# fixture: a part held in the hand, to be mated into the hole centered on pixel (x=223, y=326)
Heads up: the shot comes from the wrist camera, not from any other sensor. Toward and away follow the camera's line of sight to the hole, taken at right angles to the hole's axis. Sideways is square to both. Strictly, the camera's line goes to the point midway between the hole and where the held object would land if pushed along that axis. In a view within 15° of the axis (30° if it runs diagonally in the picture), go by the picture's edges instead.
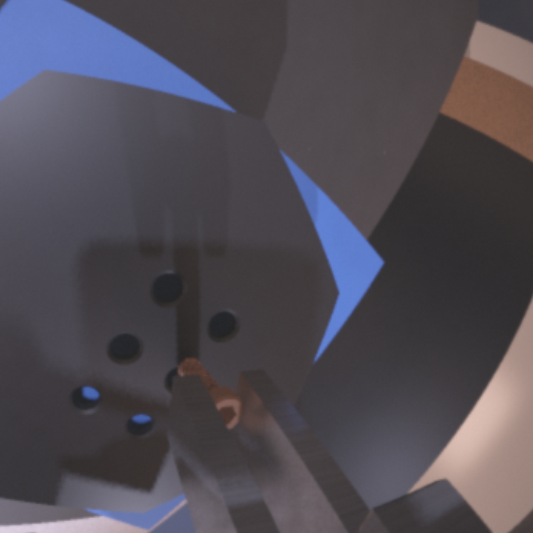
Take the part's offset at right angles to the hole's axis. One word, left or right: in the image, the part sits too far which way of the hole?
left

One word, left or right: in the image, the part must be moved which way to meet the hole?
right

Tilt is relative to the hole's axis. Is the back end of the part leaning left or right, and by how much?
Right, 6°

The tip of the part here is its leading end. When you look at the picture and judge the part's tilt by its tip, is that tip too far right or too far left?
The tip is too far left.

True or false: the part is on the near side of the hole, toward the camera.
False

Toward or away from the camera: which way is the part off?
Away from the camera

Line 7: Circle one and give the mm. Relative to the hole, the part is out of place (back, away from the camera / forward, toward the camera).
Back, away from the camera, 3.9 mm
